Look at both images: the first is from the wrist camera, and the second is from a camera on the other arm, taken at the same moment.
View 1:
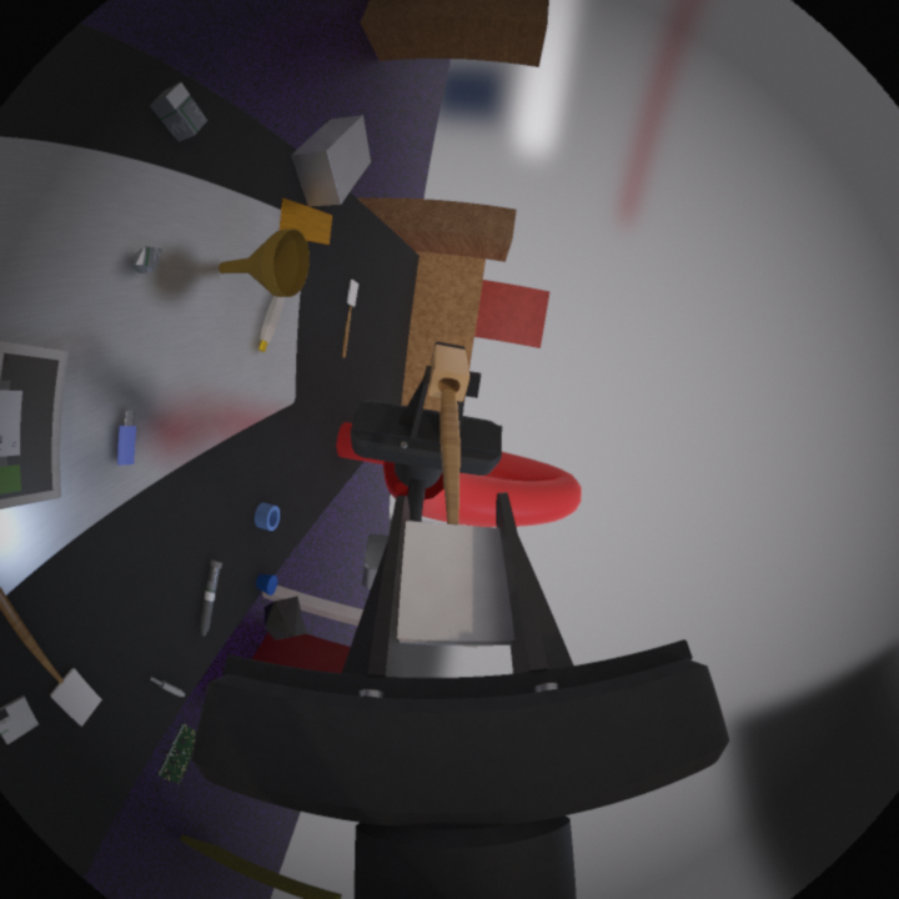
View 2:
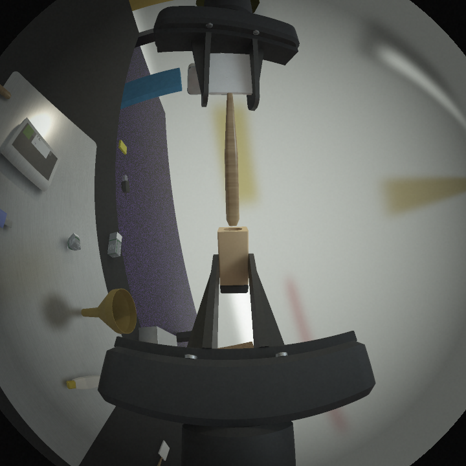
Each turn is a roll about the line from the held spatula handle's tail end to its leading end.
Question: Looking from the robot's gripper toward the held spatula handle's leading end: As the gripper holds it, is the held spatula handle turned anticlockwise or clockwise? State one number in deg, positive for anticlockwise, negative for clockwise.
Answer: -9.5
